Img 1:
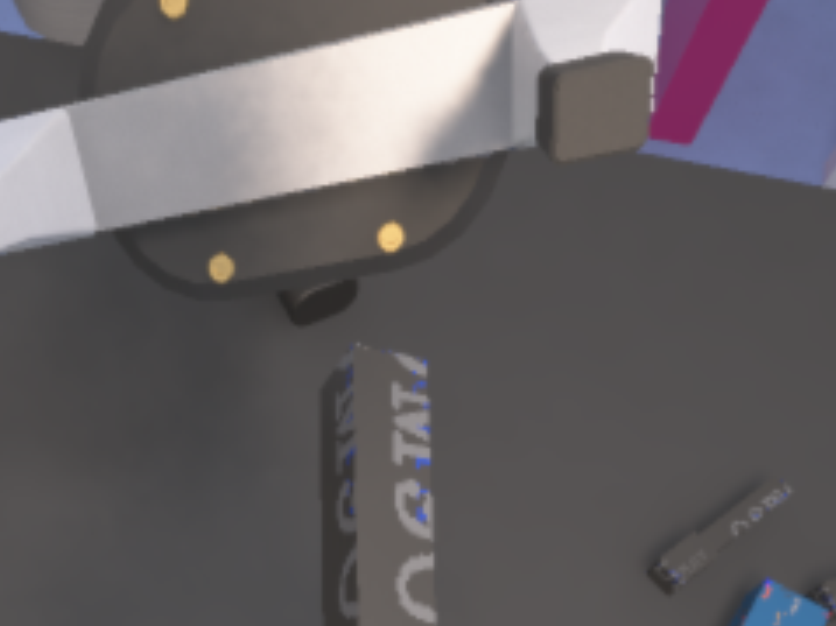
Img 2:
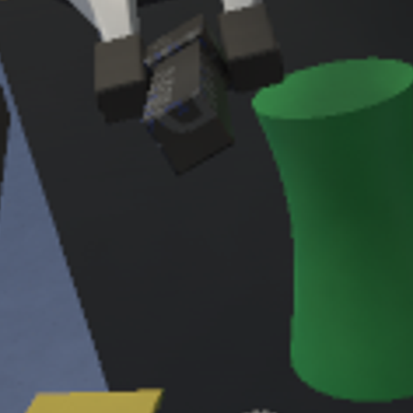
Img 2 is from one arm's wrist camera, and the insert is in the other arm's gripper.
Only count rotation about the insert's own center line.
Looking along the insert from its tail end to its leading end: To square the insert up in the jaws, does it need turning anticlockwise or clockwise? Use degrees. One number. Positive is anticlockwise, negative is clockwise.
18

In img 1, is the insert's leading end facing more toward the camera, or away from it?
Away

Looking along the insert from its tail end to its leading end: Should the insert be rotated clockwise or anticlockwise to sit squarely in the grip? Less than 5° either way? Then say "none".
Anticlockwise

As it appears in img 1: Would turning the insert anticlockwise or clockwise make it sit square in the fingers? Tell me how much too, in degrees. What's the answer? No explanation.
Anticlockwise, 18°

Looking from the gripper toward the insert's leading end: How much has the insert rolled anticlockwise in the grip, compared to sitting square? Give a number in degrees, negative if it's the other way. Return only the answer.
-18
